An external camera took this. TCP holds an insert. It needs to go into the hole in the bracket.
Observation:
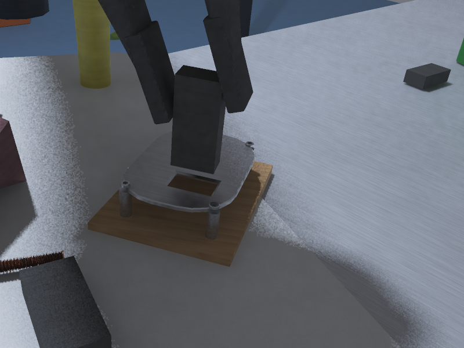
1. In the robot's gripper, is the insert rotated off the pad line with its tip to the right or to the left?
Left

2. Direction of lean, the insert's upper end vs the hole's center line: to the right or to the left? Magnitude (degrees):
0.7° right

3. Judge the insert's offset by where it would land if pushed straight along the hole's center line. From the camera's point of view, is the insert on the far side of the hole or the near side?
The far side

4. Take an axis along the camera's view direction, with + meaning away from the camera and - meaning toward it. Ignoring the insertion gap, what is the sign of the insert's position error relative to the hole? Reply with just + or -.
+

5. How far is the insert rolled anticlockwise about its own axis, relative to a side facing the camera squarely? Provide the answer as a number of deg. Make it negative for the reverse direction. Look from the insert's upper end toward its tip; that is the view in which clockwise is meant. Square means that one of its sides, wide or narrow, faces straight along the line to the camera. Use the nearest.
-13.9

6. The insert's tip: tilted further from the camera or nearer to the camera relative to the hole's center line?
Further

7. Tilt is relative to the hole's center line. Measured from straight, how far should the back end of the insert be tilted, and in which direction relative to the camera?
2.0°, away from the camera

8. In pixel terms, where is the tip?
[195, 163]

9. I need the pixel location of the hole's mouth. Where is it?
[193, 182]

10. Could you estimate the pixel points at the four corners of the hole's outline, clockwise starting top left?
[176, 171], [218, 181], [210, 194], [166, 184]

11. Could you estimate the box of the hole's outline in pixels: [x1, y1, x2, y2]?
[166, 171, 218, 194]

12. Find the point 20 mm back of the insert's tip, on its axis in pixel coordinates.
[199, 119]

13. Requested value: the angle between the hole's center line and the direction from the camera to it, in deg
57.9

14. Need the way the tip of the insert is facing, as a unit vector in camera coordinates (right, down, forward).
[-0.11, 0.84, 0.54]

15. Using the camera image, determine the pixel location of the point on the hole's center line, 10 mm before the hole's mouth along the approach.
[194, 161]

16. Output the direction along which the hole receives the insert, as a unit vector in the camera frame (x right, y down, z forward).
[-0.09, 0.86, 0.51]

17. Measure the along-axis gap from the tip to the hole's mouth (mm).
9

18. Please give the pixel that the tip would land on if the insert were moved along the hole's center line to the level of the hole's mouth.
[194, 181]

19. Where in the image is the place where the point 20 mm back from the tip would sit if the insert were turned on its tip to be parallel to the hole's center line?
[198, 118]
